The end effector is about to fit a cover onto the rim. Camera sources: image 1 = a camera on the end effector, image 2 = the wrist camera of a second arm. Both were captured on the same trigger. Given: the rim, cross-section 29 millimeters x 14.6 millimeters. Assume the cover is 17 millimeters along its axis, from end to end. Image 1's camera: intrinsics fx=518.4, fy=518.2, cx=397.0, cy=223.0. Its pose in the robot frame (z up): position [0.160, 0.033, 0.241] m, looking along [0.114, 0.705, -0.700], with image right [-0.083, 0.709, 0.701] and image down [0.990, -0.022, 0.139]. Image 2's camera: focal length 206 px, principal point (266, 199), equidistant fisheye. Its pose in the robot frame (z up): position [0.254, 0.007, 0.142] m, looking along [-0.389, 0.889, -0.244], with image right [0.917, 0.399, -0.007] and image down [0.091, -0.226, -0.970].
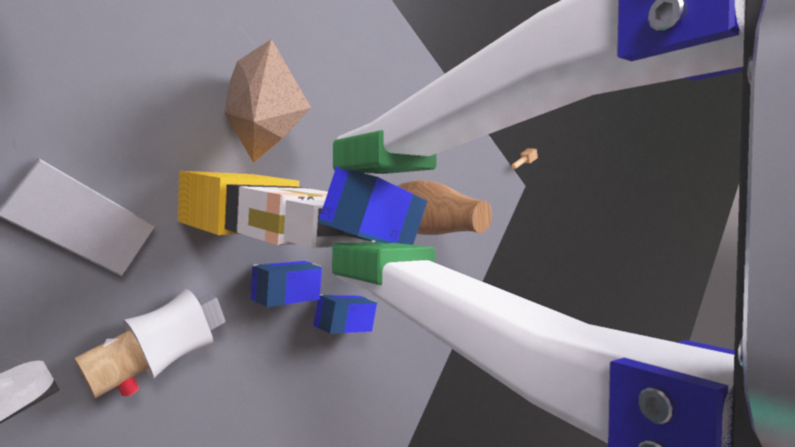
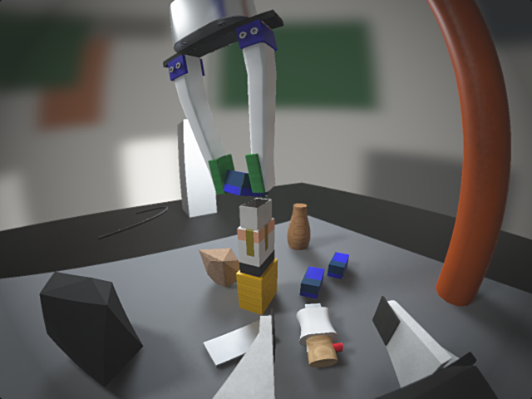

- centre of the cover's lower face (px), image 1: (356, 204)
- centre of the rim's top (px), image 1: (346, 225)
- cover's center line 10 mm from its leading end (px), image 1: (379, 211)
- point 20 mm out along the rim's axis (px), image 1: (385, 234)
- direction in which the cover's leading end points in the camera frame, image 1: [-0.81, -0.26, 0.53]
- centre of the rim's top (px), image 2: (256, 202)
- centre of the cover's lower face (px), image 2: (246, 194)
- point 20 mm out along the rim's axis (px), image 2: (256, 177)
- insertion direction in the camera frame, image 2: [0.01, 0.97, 0.24]
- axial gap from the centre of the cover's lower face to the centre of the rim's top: 0.67 cm
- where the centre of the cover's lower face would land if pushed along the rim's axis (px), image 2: (246, 202)
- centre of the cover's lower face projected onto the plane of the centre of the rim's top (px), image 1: (343, 202)
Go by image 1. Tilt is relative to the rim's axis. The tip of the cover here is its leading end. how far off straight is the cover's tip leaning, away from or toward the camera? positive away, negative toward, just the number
-12°
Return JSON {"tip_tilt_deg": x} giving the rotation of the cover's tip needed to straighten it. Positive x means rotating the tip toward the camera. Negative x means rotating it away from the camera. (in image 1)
{"tip_tilt_deg": -12}
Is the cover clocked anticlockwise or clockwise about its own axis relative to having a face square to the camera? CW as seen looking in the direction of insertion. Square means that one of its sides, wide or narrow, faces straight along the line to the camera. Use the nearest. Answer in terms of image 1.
clockwise
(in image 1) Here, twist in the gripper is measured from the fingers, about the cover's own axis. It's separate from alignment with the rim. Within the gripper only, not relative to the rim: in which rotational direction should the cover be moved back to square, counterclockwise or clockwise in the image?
Counterclockwise
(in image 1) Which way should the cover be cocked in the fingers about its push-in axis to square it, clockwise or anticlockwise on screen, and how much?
anticlockwise, 12°
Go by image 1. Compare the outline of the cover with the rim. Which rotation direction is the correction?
Counterclockwise
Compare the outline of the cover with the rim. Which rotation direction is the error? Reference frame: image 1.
Clockwise
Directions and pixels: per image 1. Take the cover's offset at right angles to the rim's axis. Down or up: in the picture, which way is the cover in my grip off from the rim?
up
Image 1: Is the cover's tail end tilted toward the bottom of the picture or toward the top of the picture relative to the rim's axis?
down
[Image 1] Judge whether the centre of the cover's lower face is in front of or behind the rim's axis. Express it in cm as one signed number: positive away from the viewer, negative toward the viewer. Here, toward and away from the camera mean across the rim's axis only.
-0.33
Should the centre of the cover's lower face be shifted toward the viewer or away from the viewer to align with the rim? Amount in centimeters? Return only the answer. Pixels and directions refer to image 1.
0.33 cm away
